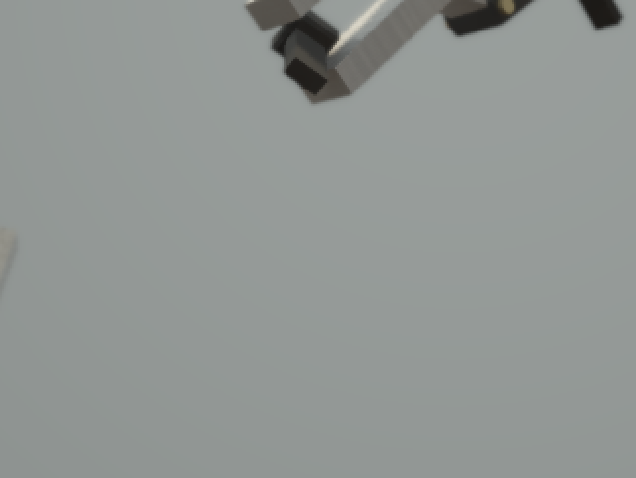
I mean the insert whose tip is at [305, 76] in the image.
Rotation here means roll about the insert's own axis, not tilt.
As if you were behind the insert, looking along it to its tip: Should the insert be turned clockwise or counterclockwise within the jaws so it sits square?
counterclockwise
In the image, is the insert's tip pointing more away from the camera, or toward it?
toward
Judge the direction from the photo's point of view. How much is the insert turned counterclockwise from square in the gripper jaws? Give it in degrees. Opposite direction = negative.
+20
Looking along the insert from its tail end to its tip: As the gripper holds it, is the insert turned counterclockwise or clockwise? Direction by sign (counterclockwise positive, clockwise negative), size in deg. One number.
-20
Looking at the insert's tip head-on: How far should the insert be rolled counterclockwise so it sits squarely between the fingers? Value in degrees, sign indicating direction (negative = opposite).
-20
